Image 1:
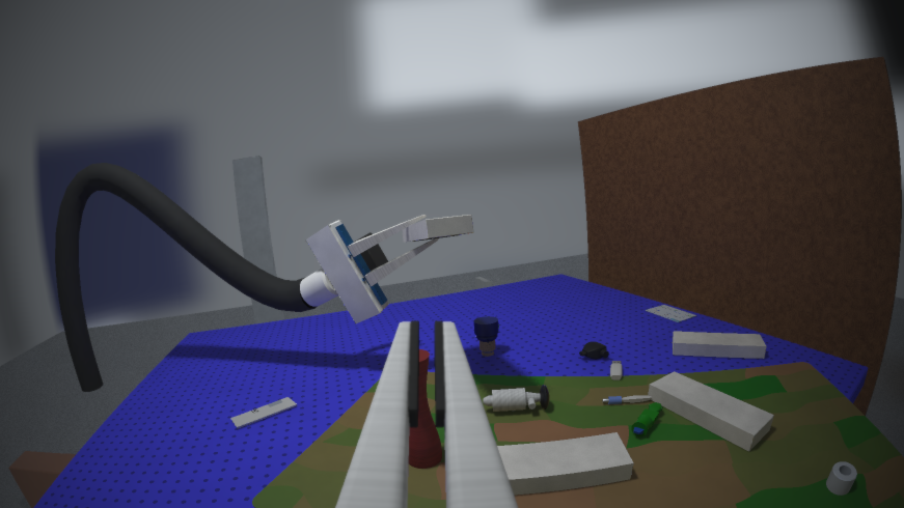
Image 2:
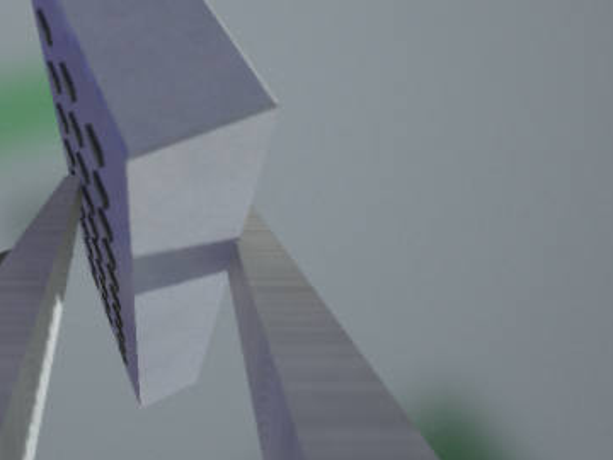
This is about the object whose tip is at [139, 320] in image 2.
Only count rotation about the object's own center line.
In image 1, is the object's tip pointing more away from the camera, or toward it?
toward

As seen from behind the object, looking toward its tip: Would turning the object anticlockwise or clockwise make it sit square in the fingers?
clockwise
